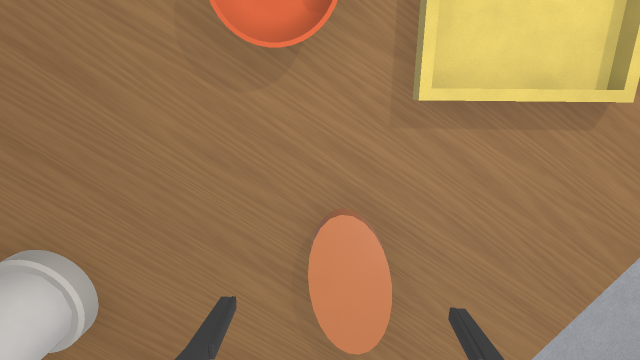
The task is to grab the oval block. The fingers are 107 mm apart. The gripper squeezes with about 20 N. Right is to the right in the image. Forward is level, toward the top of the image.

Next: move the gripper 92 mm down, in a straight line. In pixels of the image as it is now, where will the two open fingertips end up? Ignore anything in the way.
(269, 229) and (408, 235)

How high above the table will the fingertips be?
11 mm

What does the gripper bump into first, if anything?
Nothing
